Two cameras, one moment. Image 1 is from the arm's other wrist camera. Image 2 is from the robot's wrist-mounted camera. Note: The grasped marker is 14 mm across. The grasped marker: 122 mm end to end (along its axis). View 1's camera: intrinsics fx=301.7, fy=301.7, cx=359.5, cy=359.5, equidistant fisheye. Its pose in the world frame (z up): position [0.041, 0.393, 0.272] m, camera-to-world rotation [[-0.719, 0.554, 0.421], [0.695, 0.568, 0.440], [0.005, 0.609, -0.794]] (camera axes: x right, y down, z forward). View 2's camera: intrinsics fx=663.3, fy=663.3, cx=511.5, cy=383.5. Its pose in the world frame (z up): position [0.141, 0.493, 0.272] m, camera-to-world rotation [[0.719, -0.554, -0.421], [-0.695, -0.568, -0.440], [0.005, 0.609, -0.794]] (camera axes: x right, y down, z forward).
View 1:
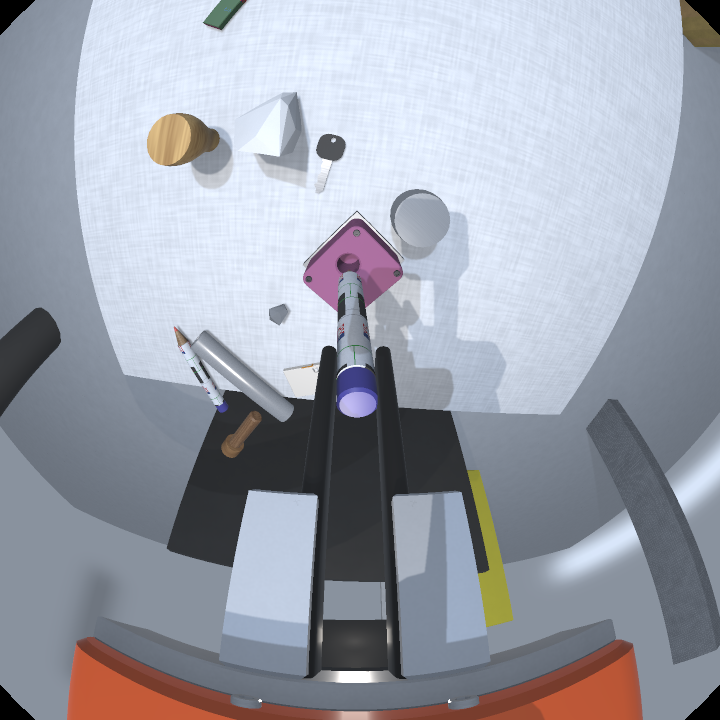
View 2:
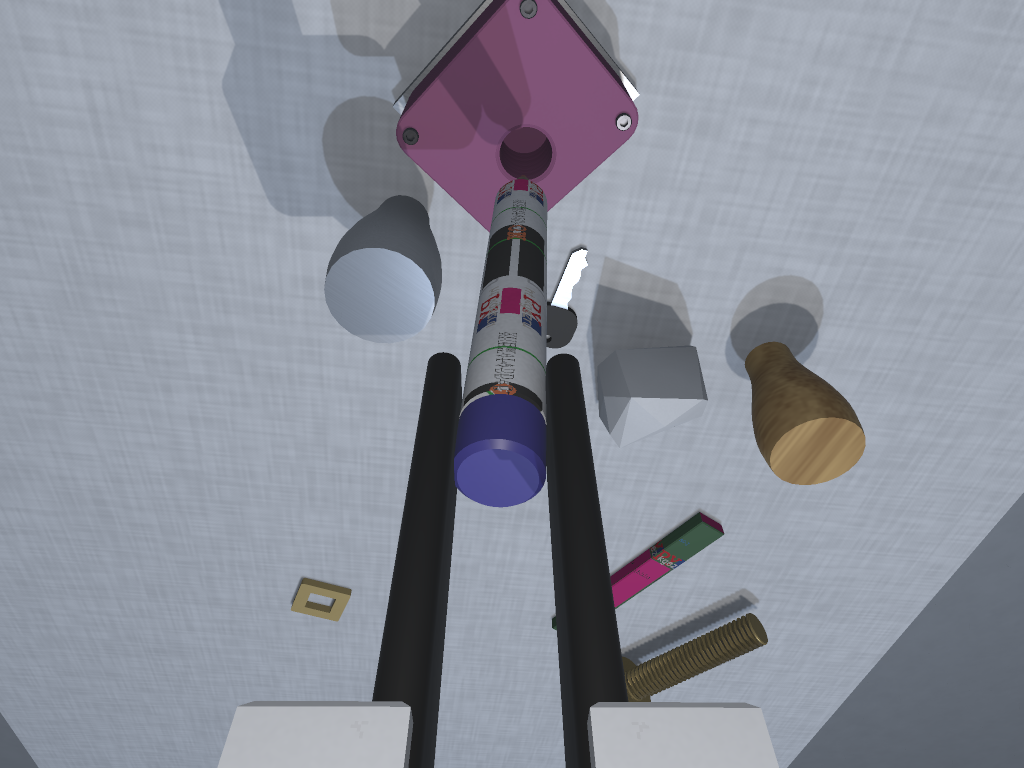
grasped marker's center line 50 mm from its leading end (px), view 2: (516,255)
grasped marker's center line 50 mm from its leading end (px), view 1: (351,304)
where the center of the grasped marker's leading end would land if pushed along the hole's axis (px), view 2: (522,159)
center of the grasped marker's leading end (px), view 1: (349,270)
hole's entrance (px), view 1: (348,265)
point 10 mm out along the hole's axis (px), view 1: (347,269)
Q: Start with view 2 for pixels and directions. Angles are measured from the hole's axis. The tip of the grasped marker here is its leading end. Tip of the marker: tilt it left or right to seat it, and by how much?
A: Left by 3°
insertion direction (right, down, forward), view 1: [0.00, -0.61, 0.79]
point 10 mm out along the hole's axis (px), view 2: (526,166)
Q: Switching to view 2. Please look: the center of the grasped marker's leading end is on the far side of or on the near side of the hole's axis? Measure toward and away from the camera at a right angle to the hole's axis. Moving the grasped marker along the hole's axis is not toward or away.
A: far side
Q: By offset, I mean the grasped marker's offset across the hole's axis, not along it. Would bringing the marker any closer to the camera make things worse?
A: No
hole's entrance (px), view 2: (526,155)
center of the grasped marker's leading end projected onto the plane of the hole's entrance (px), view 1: (349,263)
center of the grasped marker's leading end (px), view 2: (523,177)
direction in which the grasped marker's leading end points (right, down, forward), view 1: [-0.05, -0.61, 0.79]
